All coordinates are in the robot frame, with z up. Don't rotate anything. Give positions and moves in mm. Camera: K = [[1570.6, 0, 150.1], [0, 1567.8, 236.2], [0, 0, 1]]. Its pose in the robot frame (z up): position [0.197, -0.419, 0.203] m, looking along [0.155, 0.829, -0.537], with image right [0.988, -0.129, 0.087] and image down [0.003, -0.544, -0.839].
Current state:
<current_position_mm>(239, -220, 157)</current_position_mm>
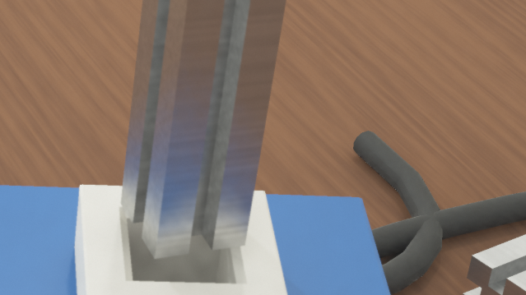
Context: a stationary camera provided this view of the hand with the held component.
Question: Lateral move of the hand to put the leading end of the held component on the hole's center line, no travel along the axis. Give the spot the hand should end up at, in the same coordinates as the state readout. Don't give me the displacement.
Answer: (239, -223, 157)
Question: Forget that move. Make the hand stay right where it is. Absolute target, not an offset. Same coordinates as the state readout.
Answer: (239, -220, 157)
